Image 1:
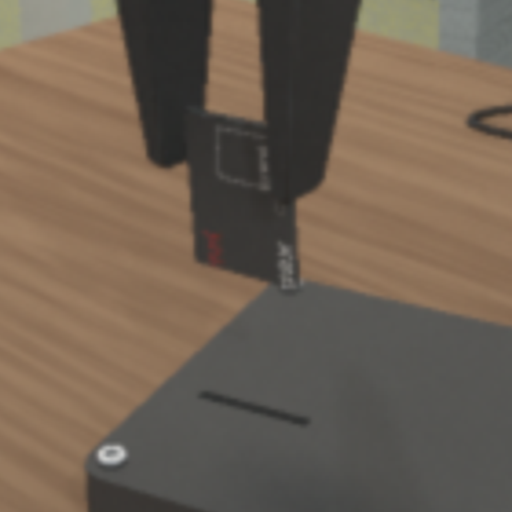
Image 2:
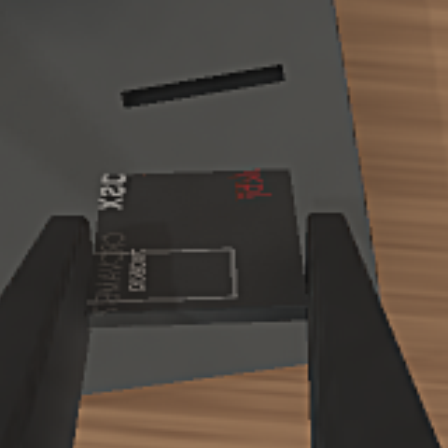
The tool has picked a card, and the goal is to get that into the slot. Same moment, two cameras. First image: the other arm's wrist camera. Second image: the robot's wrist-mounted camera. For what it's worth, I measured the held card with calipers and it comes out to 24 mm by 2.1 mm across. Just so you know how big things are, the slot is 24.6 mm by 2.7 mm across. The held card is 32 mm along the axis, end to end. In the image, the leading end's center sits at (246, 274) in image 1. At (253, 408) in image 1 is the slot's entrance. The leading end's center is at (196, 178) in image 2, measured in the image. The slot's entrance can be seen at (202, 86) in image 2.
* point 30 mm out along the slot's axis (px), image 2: (190, 183)
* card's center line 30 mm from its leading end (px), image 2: (197, 307)
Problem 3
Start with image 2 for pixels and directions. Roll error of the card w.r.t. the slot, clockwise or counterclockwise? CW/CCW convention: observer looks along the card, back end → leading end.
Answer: clockwise
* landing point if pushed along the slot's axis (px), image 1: (248, 408)
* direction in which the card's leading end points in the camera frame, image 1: [0.04, 0.95, 0.31]
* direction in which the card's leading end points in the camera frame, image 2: [-0.02, -0.54, 0.84]
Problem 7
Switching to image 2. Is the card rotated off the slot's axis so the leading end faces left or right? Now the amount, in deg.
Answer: left, 3 degrees
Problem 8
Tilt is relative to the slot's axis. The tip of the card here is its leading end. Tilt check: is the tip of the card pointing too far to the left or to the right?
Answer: left
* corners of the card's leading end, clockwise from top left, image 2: (103, 174), (289, 168), (289, 182), (104, 188)
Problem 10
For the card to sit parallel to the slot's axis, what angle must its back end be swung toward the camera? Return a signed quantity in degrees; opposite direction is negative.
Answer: -1
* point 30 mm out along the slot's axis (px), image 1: (251, 273)
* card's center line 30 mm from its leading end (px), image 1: (236, 128)
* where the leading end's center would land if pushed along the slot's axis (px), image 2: (207, 82)
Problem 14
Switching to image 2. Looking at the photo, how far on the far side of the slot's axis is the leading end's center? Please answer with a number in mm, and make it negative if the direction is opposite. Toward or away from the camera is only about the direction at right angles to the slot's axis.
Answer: -0.7
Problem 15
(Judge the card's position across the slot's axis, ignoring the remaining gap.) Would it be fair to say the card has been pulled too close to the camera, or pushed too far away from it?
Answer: pulled
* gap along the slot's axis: 29.8 mm
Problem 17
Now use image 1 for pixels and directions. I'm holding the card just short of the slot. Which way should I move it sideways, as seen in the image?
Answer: Right.
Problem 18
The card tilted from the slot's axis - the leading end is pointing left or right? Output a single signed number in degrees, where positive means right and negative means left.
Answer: 3
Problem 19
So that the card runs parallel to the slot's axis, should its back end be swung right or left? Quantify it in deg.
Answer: right, 3 degrees
